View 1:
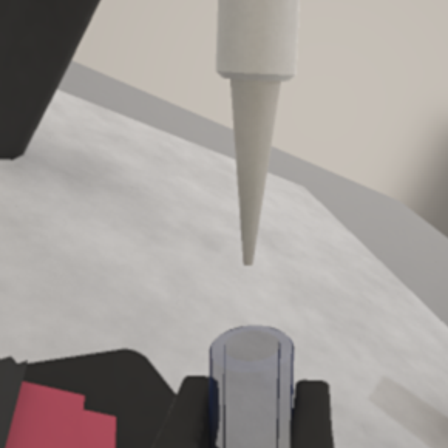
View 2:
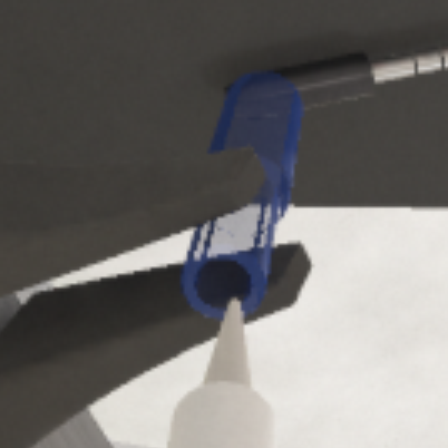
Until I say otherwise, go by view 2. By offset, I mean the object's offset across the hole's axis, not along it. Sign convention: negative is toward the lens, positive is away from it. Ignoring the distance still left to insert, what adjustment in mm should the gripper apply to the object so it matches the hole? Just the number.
3.2
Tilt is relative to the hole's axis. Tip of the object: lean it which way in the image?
Right
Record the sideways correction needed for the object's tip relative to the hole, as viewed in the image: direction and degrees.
Right, 3°
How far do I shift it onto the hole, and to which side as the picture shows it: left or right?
2.2 mm to the left
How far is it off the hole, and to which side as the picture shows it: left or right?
2.2 mm to the right
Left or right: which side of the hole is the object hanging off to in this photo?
right
